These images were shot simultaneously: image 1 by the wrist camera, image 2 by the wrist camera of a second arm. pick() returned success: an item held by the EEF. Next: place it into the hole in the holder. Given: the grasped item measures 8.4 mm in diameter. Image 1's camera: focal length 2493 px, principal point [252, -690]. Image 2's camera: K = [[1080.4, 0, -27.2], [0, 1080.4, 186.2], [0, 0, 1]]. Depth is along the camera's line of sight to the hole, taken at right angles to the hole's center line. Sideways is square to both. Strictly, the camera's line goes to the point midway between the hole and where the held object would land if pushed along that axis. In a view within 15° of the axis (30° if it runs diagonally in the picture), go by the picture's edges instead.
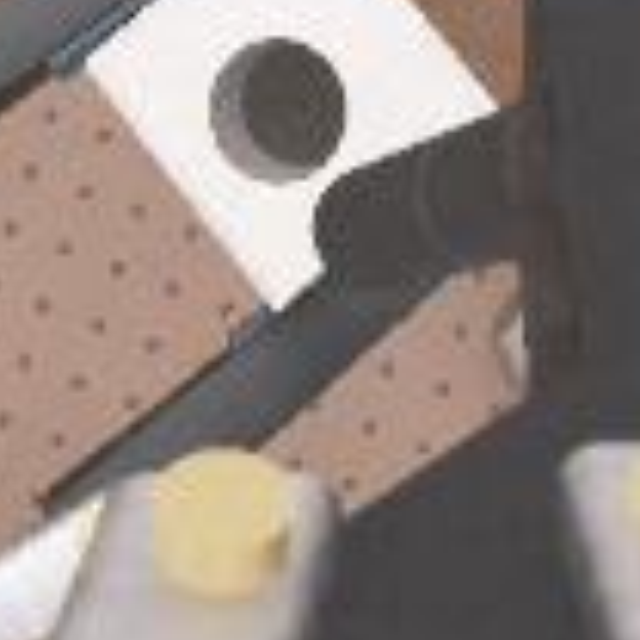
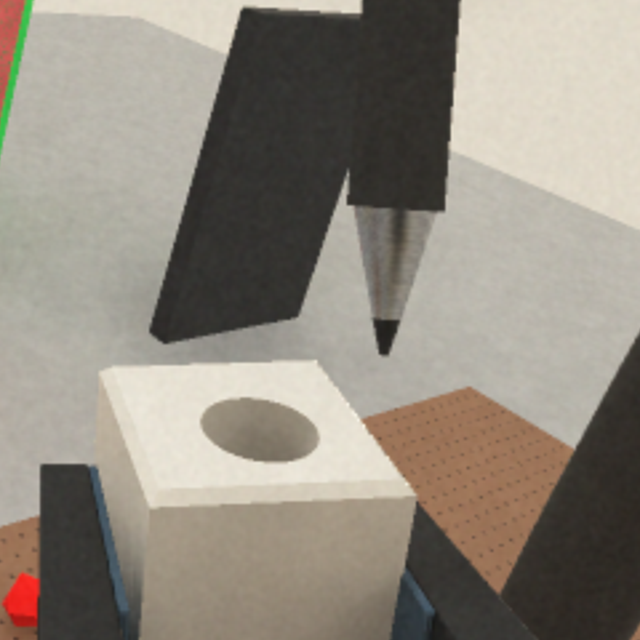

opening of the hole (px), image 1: [277, 110]
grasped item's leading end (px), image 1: [317, 246]
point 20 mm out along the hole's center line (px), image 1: [260, 116]
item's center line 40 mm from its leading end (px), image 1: [493, 189]
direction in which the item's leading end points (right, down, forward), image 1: [-0.25, 0.41, 0.88]
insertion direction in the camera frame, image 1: [0.07, 0.28, 0.96]
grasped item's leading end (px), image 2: [383, 355]
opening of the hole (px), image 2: [259, 428]
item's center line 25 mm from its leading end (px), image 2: [404, 82]
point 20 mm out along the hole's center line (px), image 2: [281, 238]
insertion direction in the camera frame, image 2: [-0.01, 0.94, 0.35]
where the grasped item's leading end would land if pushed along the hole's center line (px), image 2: [369, 444]
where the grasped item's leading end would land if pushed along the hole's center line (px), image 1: [323, 237]
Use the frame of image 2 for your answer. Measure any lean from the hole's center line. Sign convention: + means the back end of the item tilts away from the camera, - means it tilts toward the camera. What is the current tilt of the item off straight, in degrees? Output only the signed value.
+20
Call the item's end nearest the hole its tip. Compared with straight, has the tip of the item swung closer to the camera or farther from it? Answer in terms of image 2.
closer
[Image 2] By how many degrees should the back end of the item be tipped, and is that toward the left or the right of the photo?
3°, toward the right.
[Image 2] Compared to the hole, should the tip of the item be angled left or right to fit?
Left.
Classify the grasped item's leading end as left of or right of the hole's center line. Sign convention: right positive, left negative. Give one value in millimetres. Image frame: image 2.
+10.1
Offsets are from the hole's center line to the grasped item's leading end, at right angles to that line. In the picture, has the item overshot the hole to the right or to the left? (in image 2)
It has overshot to the right.
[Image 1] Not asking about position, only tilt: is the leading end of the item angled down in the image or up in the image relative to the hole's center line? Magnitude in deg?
down, 8°
